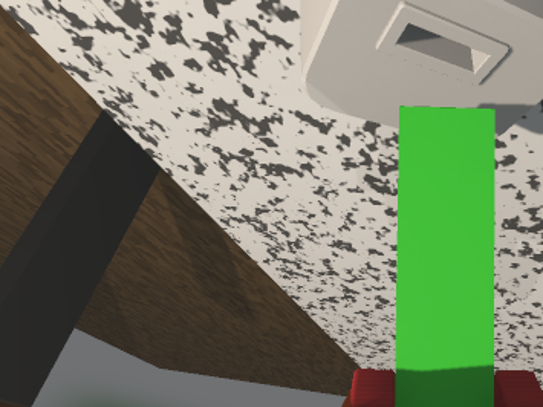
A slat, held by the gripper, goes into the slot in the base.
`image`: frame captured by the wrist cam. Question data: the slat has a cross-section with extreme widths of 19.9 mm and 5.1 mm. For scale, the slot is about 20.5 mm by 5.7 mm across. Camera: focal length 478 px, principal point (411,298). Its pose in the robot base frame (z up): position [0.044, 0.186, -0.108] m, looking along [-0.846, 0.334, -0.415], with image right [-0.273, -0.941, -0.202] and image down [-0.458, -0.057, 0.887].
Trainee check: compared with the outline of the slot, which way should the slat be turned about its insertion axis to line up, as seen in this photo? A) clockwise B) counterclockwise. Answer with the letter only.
A
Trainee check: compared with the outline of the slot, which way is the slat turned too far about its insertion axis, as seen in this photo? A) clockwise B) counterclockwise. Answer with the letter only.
B
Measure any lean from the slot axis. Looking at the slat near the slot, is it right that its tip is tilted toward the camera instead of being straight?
Yes
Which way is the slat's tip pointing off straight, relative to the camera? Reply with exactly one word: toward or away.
toward
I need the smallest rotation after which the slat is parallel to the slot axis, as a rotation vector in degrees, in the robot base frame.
[8, 10, 4]
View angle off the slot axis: 46.9°
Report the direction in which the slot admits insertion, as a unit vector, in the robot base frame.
[0.22, 0.22, -0.95]
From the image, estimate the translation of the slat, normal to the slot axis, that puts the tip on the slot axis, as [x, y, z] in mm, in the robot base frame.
[1.2, -1.2, 0.0]
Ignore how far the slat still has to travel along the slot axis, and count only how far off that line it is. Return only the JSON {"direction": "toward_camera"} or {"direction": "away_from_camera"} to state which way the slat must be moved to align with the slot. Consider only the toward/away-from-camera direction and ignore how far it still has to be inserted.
{"direction": "toward_camera"}
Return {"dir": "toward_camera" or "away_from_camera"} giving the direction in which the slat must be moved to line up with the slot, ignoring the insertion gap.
{"dir": "toward_camera"}
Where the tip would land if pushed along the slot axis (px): (439,55)
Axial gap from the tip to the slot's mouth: 14.7 mm
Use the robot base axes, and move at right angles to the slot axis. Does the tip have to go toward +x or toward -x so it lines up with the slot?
+x
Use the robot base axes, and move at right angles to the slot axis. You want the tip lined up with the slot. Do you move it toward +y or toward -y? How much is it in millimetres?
1.2 mm -y
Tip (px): (445,112)
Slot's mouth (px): (443,50)
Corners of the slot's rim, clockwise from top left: (408,24), (489,55), (474,73), (396,44)
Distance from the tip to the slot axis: 1.7 mm
